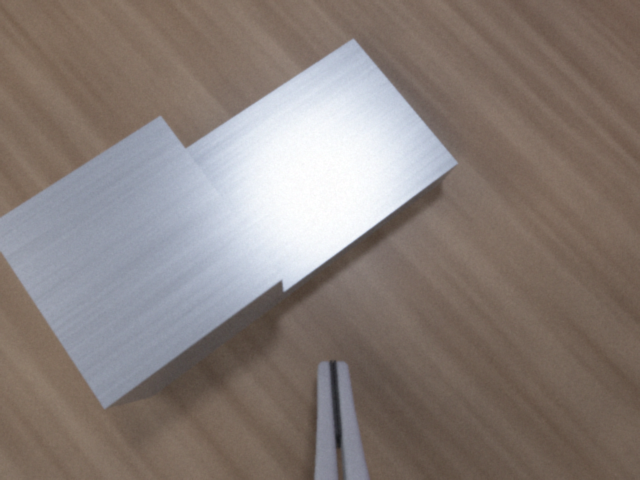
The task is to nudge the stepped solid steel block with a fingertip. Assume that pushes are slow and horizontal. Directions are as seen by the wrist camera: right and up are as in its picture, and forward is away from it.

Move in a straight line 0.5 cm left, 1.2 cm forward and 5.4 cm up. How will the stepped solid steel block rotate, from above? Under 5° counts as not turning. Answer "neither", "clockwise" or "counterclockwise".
counterclockwise

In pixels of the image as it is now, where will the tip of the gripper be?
(312, 155)
